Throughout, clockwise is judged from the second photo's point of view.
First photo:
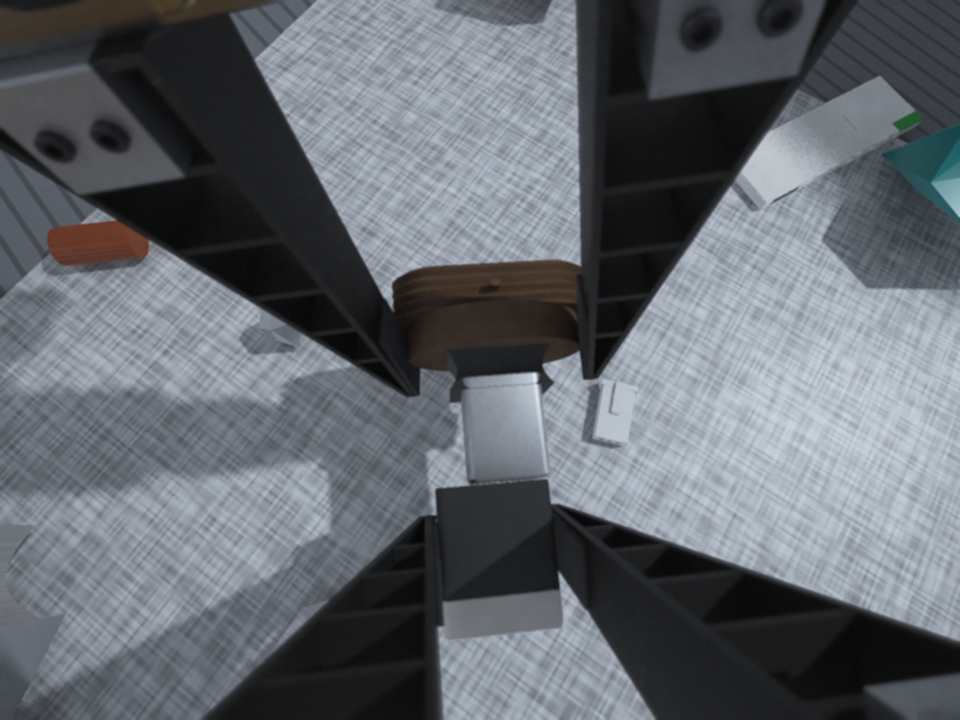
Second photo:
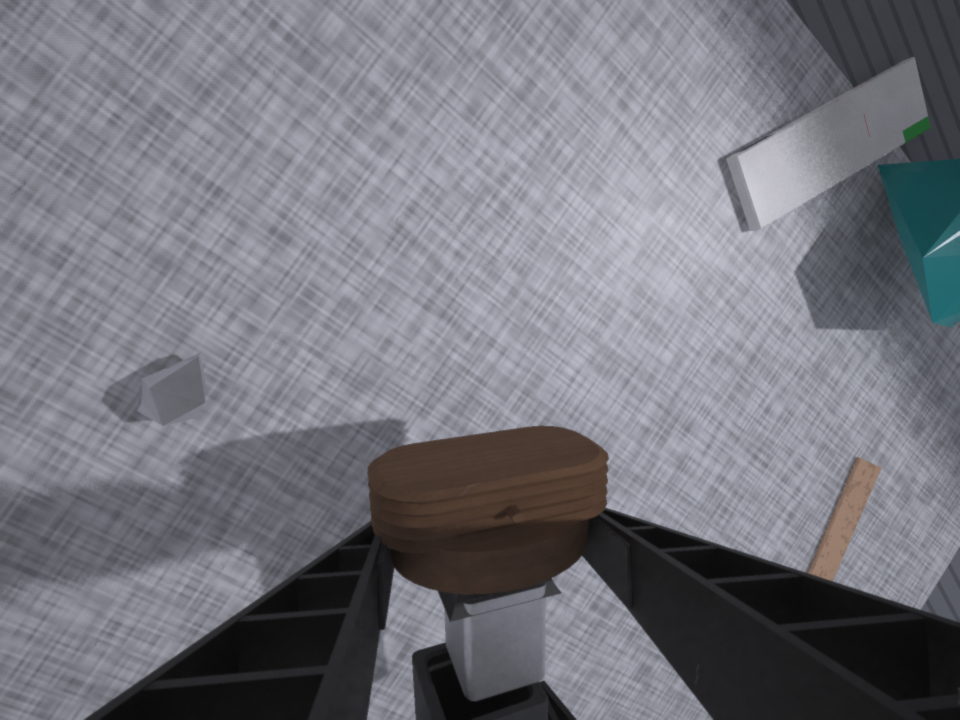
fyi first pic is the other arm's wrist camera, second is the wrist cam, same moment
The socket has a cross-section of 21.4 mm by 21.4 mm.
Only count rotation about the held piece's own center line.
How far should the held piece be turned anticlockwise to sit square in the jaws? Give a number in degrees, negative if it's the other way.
-12
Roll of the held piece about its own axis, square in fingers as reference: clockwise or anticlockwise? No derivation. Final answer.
Anticlockwise
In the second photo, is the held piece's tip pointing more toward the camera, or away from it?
Away
